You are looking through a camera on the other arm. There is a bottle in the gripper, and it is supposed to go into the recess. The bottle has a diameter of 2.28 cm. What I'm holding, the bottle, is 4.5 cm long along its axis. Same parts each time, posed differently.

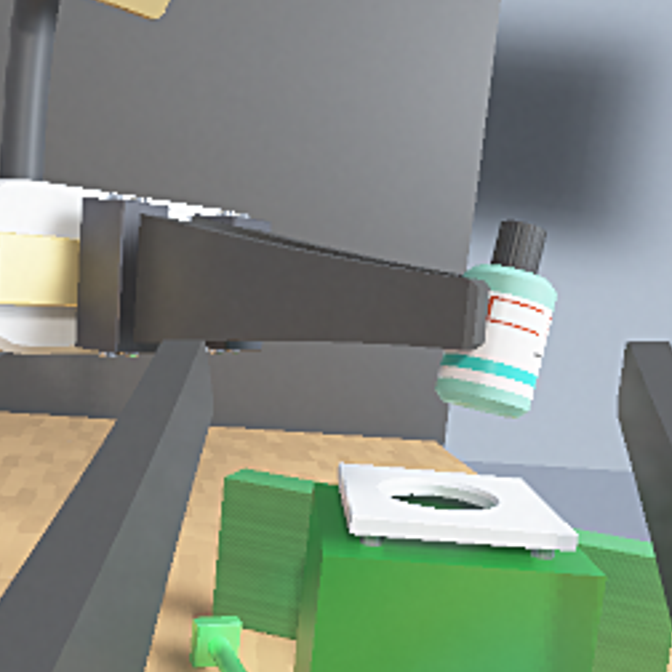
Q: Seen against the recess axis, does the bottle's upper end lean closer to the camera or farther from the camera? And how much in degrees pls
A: 12° farther

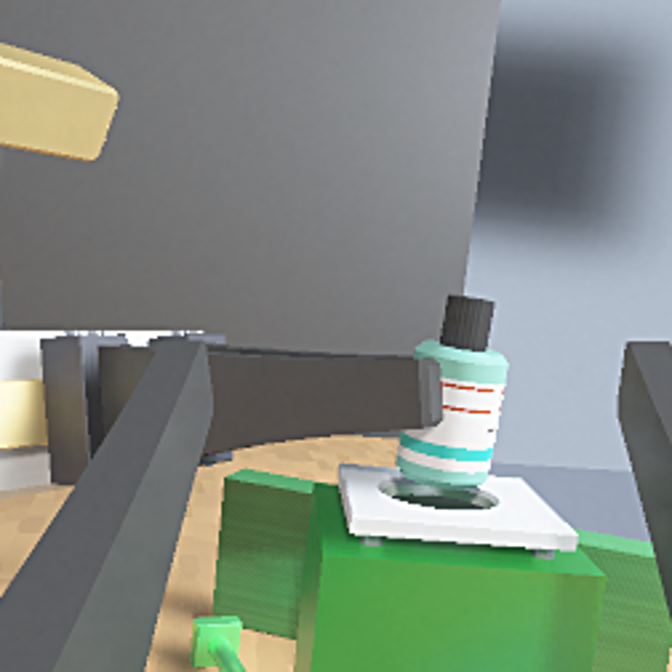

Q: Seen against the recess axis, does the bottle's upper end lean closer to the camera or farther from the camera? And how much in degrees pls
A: 1° closer

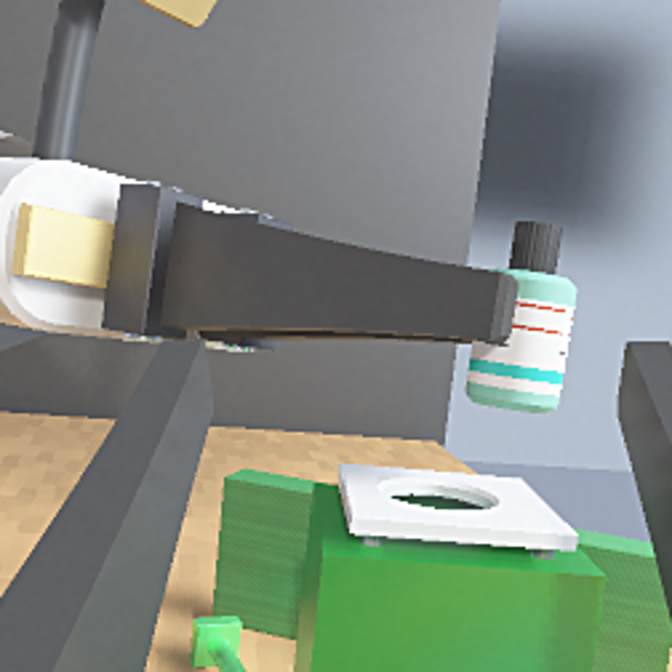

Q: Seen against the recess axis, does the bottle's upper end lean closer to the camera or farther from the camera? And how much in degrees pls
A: 5° farther

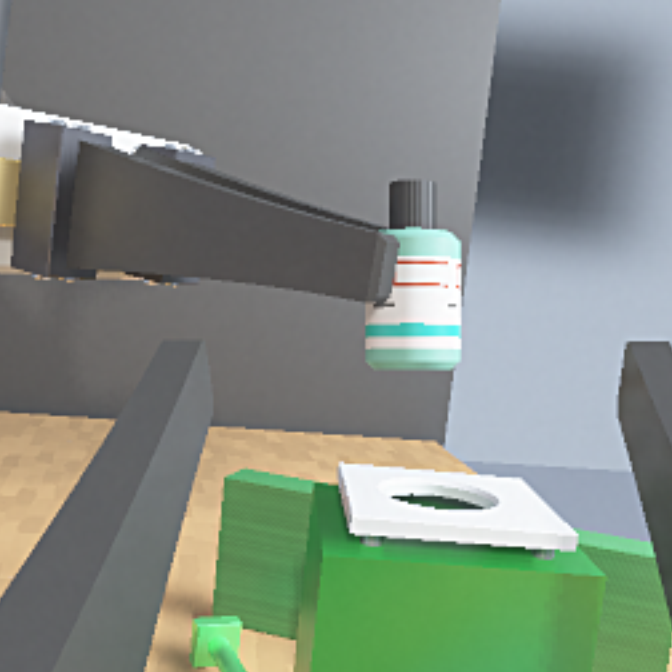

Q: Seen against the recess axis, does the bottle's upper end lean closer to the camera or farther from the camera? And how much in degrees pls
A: 6° farther

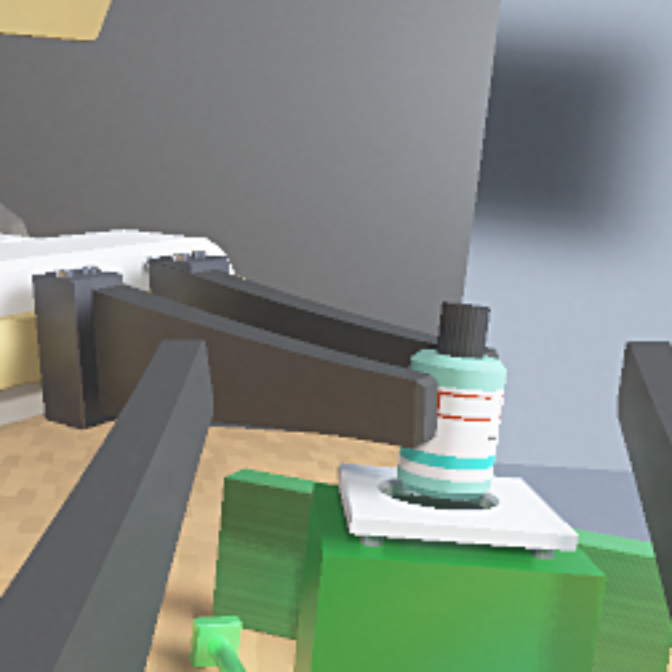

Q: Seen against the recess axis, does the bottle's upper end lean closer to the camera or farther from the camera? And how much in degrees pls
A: 0°

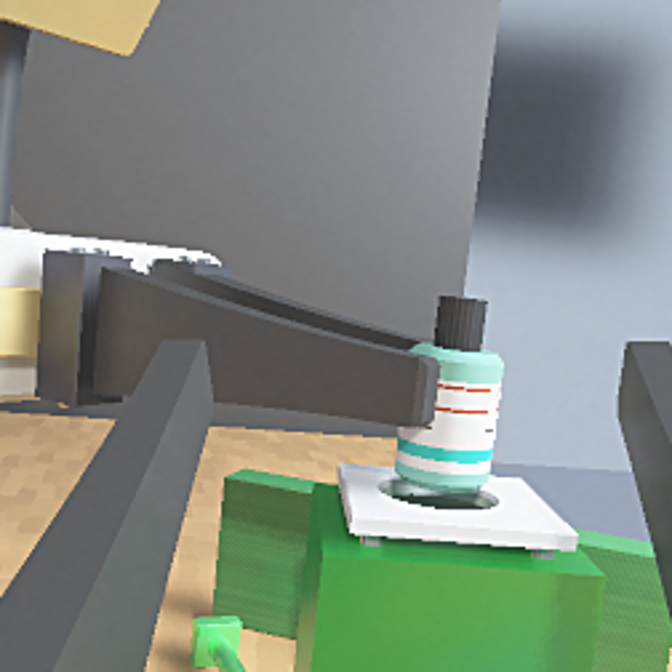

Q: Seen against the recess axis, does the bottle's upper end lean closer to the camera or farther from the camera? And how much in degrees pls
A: 0°

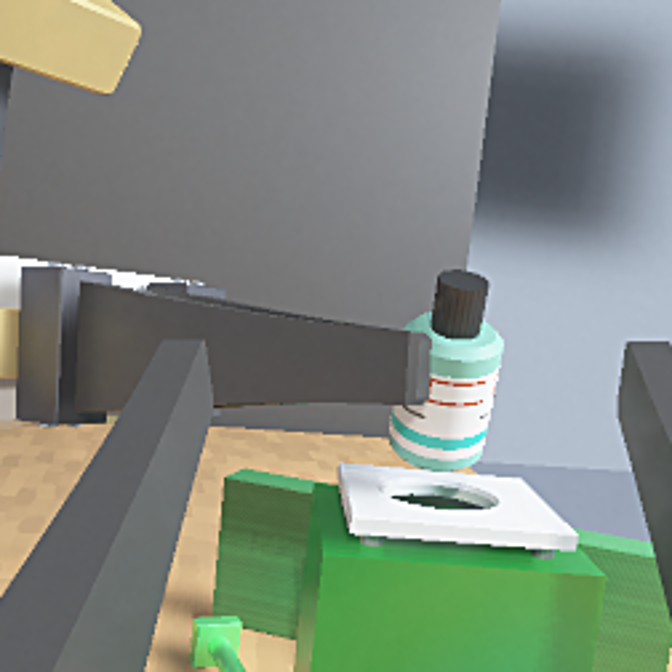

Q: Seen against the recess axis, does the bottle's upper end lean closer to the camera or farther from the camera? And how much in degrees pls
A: 21° closer

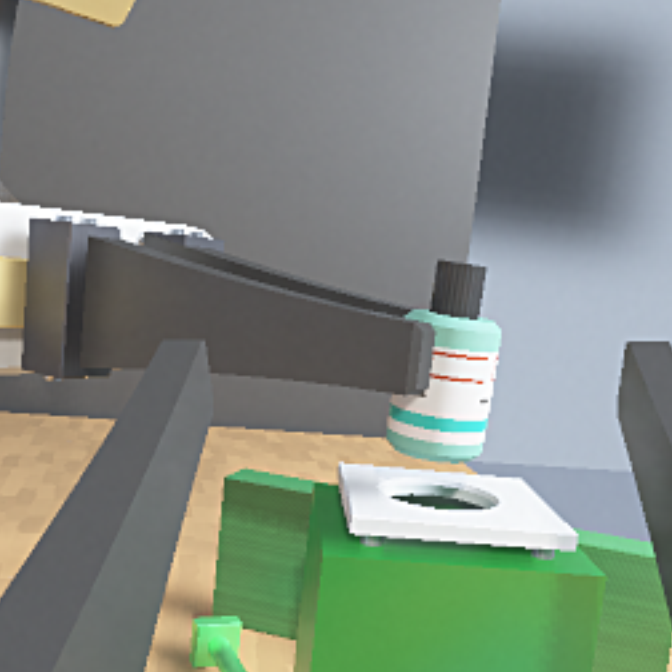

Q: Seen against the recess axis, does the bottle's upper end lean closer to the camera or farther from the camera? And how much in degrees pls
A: 1° closer
